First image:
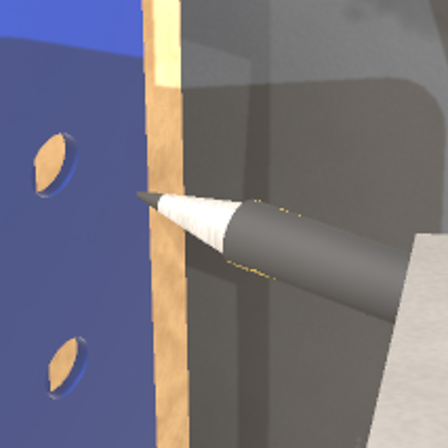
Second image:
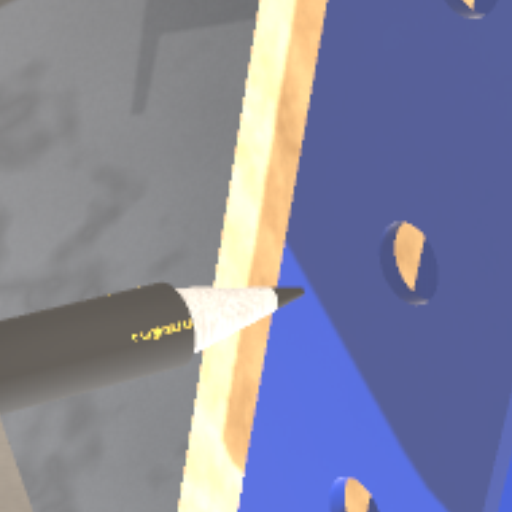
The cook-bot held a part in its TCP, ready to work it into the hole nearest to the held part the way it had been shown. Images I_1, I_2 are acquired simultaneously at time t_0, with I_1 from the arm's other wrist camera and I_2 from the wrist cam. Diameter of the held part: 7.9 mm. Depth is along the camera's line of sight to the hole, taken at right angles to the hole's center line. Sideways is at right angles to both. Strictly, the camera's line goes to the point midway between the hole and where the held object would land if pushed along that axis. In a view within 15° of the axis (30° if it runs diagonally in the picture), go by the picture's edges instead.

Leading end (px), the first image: (138, 194)
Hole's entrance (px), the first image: (54, 165)
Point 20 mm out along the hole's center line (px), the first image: (182, 211)
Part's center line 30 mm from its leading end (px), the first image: (347, 269)
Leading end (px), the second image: (302, 291)
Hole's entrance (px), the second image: (408, 263)
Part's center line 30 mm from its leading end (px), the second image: (35, 358)
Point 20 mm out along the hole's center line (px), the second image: (246, 303)
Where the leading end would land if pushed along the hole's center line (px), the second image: (407, 264)
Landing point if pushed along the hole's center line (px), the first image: (55, 164)
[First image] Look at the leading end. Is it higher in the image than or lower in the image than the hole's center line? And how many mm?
Higher, 0.2 mm
